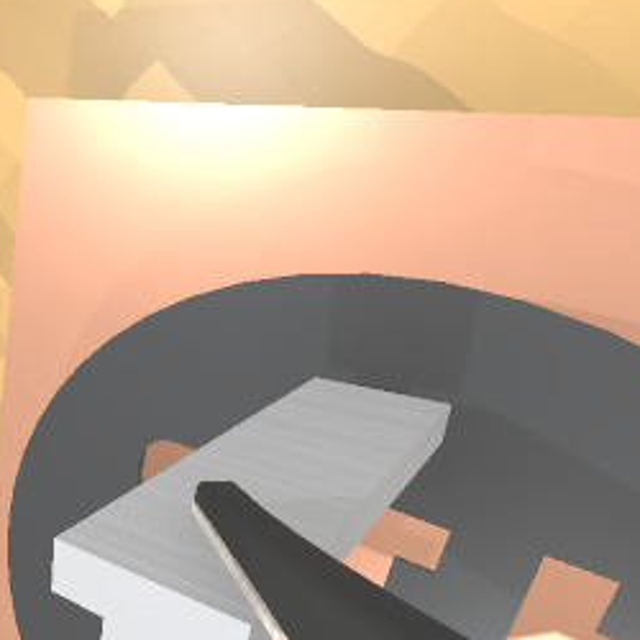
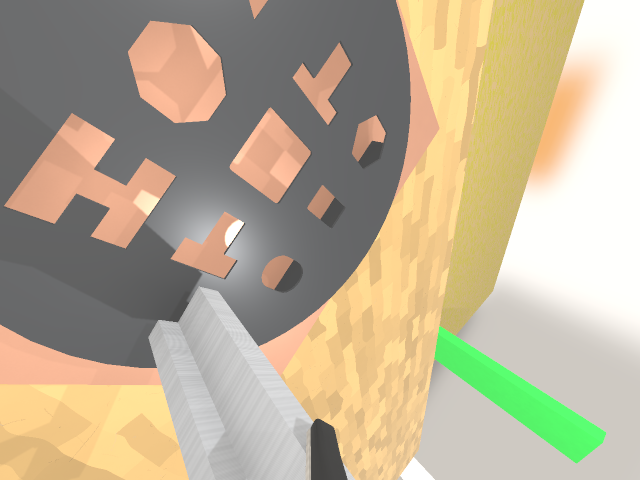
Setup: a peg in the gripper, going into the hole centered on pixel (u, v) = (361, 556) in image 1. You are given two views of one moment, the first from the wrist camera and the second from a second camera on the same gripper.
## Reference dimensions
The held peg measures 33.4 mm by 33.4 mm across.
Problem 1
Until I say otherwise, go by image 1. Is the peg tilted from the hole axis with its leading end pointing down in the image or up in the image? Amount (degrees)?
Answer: up, 1°
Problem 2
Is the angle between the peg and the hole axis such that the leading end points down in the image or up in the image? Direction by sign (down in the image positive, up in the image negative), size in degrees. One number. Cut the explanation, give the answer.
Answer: -1
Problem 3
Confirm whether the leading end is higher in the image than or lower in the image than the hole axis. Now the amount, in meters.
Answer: higher, 0.0399 m
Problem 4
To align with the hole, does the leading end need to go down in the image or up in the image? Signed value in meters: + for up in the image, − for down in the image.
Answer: -0.0399
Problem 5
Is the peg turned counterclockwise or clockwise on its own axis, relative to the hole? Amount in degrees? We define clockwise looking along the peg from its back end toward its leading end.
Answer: counterclockwise, 4°
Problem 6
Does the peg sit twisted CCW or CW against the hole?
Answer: It sits twisted 4° CCW.
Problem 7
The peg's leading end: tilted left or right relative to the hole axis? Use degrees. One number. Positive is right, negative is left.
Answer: -2
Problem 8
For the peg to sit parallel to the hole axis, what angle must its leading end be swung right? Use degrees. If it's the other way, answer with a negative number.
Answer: 2
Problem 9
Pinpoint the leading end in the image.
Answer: (367,446)
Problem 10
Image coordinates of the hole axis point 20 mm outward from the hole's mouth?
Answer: (337,581)
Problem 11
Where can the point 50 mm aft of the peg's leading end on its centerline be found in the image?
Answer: (301,507)
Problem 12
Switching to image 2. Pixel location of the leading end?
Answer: (193,314)
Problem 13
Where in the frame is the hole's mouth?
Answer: (217,244)
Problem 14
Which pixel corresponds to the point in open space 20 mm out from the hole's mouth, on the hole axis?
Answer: (231,258)
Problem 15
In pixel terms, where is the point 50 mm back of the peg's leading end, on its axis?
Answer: (227,377)
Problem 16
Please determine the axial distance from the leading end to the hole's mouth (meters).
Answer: 0.0124 m
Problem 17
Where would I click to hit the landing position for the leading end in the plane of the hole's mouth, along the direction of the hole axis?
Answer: (187,302)
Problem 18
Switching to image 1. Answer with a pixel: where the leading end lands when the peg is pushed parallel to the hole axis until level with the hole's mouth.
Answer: (381,435)
